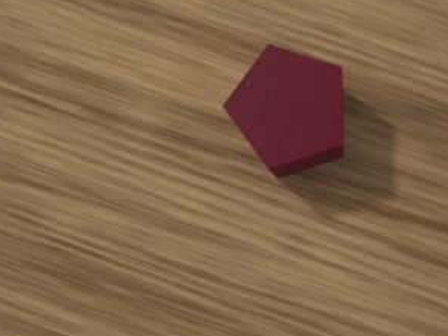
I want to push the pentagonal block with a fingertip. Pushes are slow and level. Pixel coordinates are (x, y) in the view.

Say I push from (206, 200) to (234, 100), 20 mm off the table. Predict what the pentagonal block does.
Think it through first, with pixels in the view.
In the view, it goes mostly up.
The center of mass is at (292, 114). Projected to the push's height, it's at (290, 109).
The push's line passes left of the center of mass.
Pushing up, left of the center of mass, turns it clockwise.
Answer: It slides, and turns clockwise by about 30° (seen from above).
